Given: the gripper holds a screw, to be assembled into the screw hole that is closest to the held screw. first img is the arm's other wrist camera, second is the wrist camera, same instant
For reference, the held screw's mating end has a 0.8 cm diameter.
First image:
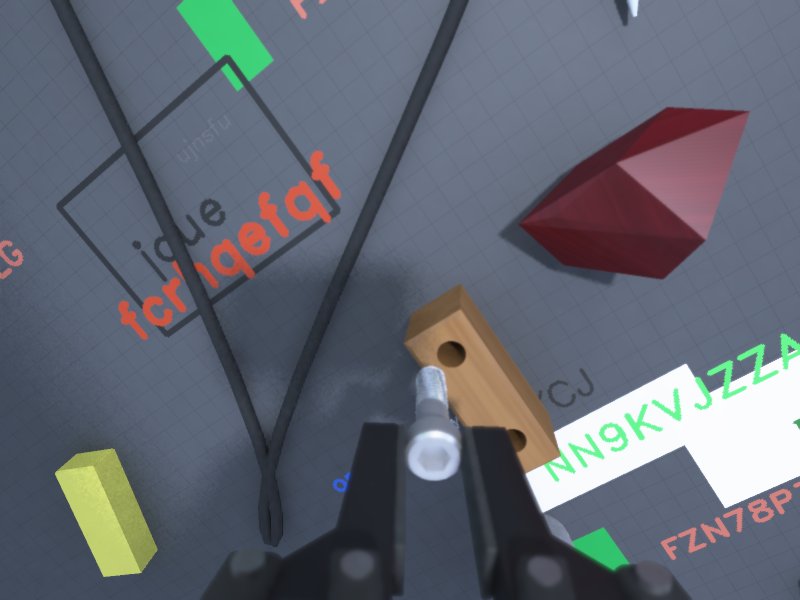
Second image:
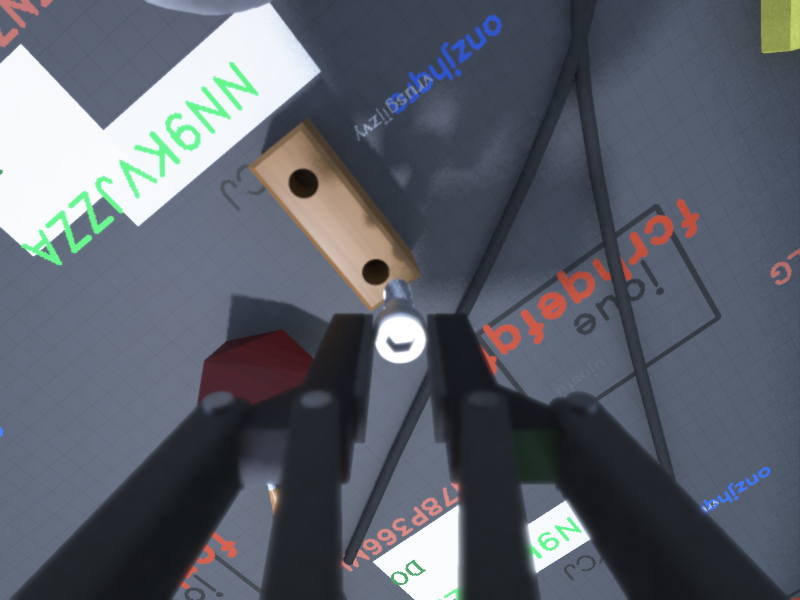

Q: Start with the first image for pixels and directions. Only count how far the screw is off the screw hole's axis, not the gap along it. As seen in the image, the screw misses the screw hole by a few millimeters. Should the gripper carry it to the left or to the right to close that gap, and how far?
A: To the right, 5.3 mm
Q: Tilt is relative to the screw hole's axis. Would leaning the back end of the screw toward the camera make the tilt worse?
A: No
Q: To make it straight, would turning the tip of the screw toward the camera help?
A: No
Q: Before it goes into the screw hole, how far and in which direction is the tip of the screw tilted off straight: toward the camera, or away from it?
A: 2° toward the camera
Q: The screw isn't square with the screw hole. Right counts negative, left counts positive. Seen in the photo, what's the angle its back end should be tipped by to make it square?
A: 4°
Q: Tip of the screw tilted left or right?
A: Left
